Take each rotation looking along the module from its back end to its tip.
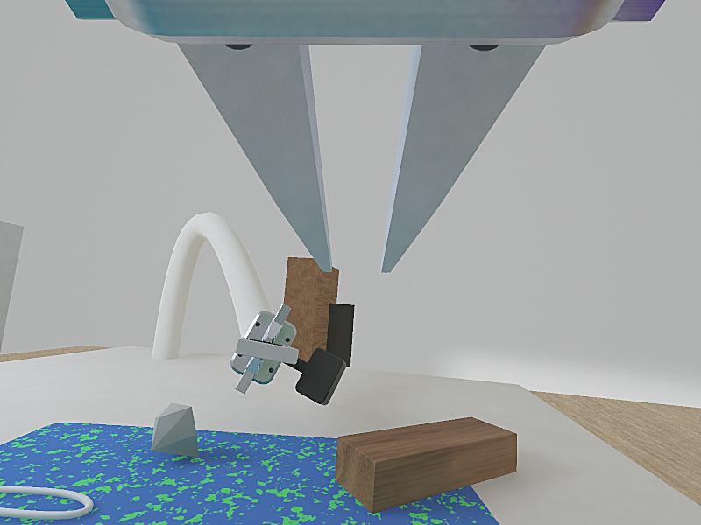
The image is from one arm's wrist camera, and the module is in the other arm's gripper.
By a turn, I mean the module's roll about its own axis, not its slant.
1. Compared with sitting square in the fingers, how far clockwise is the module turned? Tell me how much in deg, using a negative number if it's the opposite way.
16

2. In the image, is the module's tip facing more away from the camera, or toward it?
toward
